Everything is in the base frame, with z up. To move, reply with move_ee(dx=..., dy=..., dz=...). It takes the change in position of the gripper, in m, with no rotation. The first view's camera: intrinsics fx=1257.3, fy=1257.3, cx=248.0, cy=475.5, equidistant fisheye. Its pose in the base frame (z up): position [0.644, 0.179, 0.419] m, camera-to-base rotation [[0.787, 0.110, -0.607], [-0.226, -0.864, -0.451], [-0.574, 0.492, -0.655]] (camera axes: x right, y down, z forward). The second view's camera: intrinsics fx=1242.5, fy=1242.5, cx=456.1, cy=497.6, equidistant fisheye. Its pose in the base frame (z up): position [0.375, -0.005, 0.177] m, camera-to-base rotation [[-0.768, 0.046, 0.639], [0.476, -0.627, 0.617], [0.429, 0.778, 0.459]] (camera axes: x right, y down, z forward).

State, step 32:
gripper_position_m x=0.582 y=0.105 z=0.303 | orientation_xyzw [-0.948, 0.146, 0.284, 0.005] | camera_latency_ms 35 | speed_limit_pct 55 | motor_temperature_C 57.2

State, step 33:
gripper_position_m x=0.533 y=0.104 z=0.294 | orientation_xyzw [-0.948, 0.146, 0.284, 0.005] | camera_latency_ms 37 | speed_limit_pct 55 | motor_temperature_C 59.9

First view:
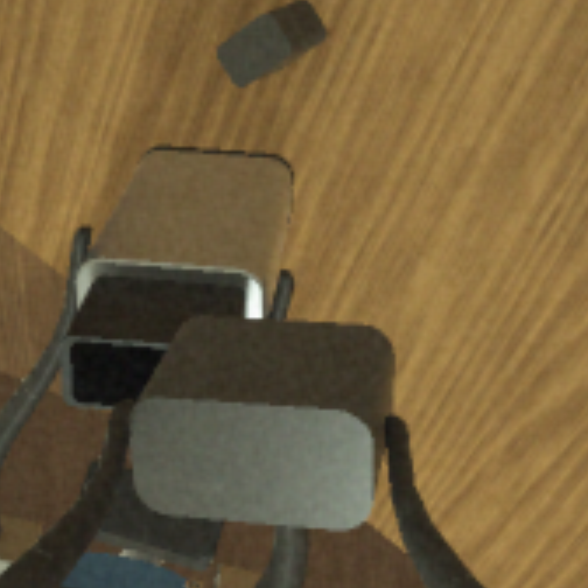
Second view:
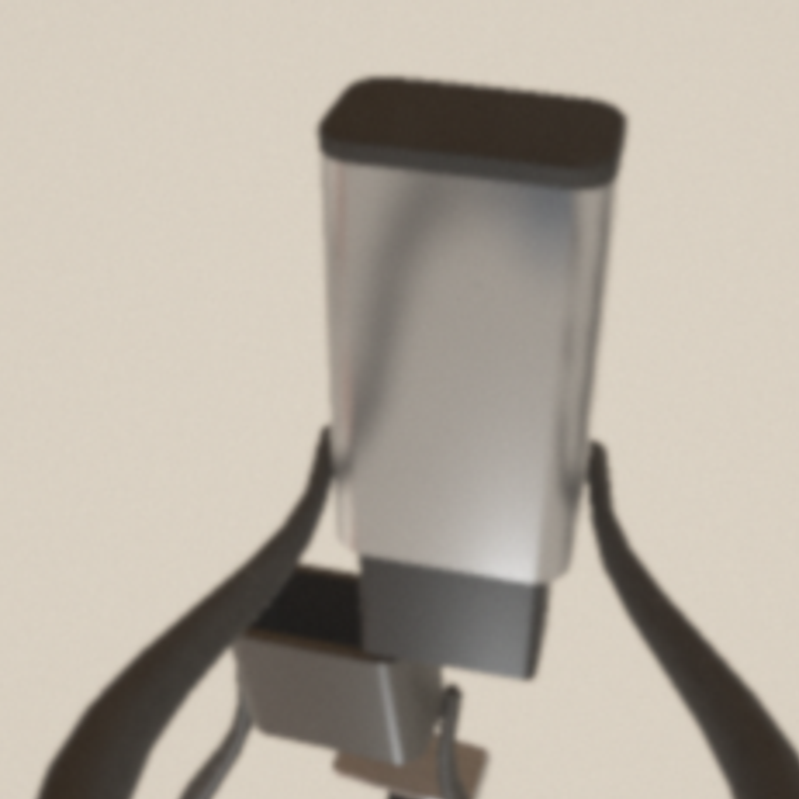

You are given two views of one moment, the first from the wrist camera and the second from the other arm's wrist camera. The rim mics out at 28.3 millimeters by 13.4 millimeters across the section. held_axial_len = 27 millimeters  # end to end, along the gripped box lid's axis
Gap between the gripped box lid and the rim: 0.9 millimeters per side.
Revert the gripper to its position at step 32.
move_ee(dx=0.049, dy=0.001, dz=0.009)

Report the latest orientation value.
[-0.948, 0.146, 0.284, 0.005]

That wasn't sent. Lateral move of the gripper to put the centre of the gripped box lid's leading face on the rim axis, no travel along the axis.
move_ee(dx=-0.021, dy=0.001, dz=0.012)
